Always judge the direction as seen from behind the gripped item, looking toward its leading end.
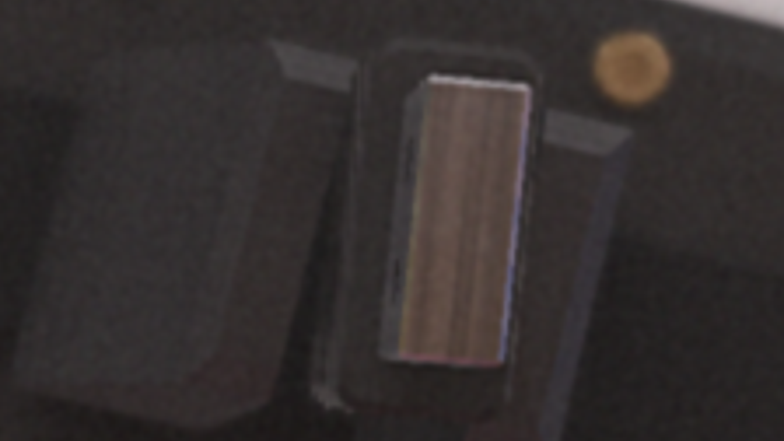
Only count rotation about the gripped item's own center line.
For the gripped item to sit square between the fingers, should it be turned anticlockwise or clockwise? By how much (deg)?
8 degrees anticlockwise
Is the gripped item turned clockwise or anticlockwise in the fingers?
Clockwise
